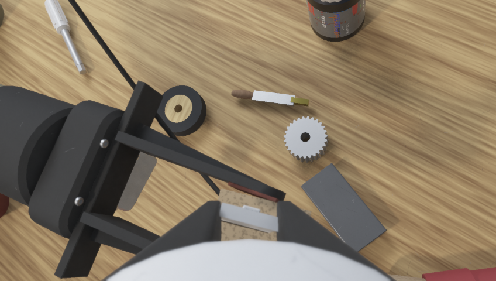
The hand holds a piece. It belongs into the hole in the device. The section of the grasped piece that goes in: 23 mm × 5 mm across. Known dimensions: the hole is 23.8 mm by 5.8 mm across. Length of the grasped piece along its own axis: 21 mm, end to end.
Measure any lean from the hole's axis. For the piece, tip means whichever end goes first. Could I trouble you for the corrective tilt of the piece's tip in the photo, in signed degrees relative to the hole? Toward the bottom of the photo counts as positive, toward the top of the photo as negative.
-4°

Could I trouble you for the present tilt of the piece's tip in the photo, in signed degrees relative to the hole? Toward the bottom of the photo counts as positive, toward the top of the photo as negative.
+4°

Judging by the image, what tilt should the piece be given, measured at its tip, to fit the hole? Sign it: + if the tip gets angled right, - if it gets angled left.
3°

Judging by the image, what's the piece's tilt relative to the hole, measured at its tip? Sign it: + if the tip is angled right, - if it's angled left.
-3°

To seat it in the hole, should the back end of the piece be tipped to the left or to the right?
left

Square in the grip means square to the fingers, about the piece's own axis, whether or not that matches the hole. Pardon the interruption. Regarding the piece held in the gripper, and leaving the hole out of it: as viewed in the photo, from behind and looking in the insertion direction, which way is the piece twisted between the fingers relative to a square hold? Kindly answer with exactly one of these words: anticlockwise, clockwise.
clockwise

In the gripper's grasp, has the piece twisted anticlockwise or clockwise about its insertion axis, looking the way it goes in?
Clockwise

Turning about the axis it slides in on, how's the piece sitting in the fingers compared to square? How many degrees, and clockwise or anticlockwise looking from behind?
14 degrees clockwise
